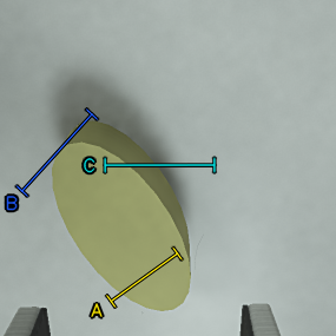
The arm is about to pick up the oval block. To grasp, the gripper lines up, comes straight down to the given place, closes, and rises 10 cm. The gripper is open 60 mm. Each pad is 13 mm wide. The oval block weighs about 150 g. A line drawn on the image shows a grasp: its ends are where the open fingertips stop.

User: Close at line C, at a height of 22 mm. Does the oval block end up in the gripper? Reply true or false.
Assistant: false
